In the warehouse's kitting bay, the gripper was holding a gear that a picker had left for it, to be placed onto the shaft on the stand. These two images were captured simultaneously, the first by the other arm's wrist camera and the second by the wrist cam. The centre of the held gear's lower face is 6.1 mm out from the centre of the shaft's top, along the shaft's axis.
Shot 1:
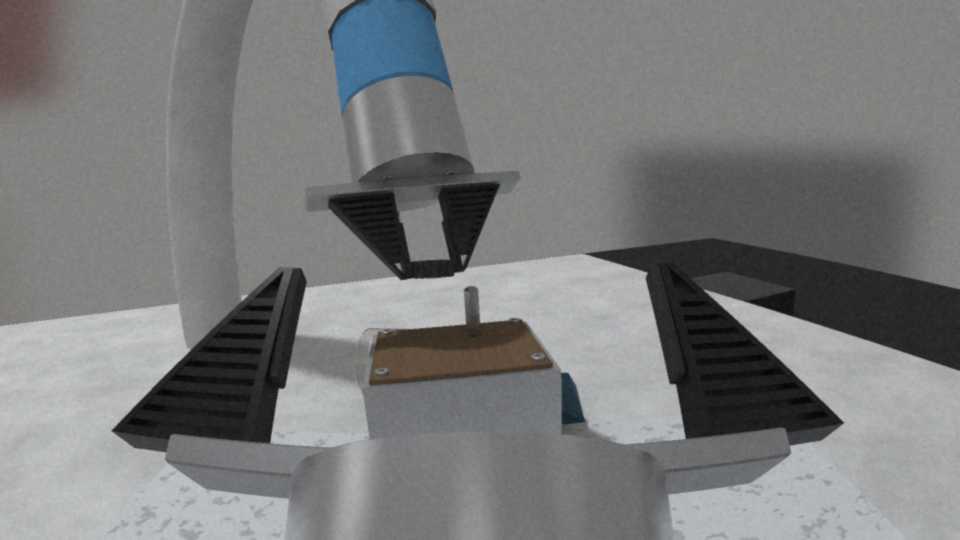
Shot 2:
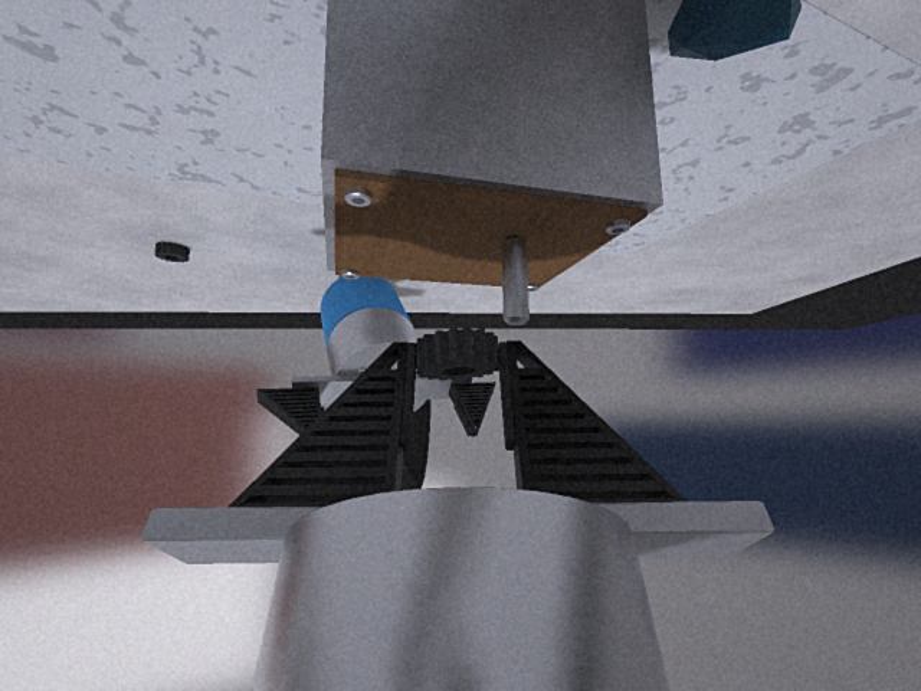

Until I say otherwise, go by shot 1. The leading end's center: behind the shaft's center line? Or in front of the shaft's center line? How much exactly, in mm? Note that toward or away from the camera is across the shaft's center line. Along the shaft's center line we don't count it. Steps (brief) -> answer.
Shot 1: leading end at [433, 277], shaft at [470, 287]
Shot 2: leading end at [456, 341], shaft at [516, 323]
Let g be the gap along the axis, d the offset away from shot 1's camera, and s the offset to the right in shot 1
s ≈ -18.7 mm
In shot 1 it looks 6.2 mm out along the axis: 0.97 g + 0.23 d + 0.01 s = 6.2
In shot 2 it looks -16.0 mm across the axis (right is positive): 0.44 d + 0.9 s = -16.0
Solving: g = 6.1 mm, d = 1.9 mm
So: Behind, 1.9 mm
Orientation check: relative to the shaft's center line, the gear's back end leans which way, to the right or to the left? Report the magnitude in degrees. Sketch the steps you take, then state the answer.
Leading end at [433, 277]
10 mm back along its center line: [431, 257]
If it were straight, that would be at [431, 257]
The difference has a component of 0.3 px to the right
At about 1.99 px/mm, that's 0.3 / 1.99 = 0.2 mm
Its back end leans asin(0.2 / 10) = 1° that way, so its leading end points to the left
So: Right, 1°
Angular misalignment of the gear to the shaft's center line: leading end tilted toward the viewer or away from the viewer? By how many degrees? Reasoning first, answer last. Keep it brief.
If it were straight, the gear would be seen about 78° from end-on
It's seen about 86° from end-on
Its back end leans 86 - 78 = 8° away from the viewer, so its leading end points toward the viewer
So: Toward, 8°
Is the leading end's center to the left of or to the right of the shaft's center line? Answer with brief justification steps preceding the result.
Leading end at [433, 277], shaft at [470, 287]
Gap along the axis ≈ 6.1 mm
Pushed straight on, it lands at [433, 288]
Its miss has a component of 37.0 px to the left
Scale that way ≈ 1.98 px/mm
Offset = 37.0 / 1.98 = 18.7 mm
So: Left
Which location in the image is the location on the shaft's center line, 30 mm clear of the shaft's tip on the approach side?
[467, 228]
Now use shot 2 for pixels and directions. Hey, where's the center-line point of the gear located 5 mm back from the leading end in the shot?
[457, 359]
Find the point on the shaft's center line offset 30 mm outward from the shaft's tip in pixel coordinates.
[519, 430]
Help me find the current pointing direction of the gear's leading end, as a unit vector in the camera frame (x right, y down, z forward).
[-0.07, -0.95, 0.29]
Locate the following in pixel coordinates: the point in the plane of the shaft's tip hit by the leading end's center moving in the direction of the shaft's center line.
[456, 318]
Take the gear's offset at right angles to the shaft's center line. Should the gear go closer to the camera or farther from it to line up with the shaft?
Farther
